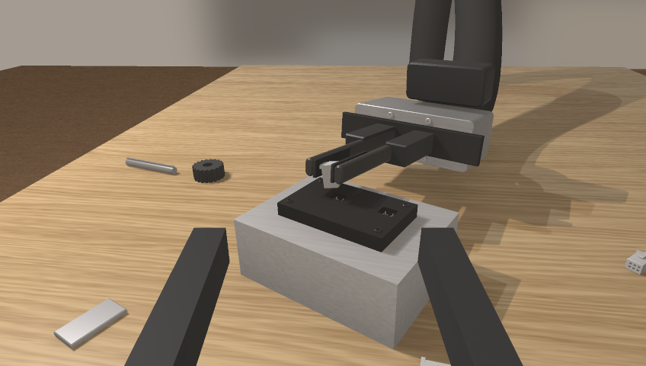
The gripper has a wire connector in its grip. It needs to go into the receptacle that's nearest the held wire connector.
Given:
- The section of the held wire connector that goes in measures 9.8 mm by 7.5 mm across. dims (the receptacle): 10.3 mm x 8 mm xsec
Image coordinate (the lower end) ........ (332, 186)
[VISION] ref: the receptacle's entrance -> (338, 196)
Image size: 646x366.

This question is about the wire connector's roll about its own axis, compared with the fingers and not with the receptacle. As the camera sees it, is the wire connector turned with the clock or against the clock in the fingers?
against
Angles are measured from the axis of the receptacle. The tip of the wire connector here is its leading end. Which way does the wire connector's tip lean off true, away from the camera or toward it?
Toward
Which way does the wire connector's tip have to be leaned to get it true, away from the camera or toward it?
Away
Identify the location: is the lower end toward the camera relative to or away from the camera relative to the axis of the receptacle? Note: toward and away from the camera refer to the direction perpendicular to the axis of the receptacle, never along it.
away
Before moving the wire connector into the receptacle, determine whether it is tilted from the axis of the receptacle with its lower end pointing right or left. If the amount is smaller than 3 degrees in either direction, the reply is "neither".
right
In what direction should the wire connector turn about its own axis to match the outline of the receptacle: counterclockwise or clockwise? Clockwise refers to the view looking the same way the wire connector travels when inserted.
clockwise
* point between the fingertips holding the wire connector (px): (322, 171)
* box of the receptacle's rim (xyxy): [328, 192, 348, 201]
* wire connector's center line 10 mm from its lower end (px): (330, 171)
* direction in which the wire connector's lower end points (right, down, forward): [0.14, 0.94, 0.30]
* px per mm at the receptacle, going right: 1.6
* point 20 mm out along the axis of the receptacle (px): (338, 168)
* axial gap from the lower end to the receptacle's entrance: 0.0061 m
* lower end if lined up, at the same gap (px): (338, 188)
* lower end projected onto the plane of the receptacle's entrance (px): (332, 194)
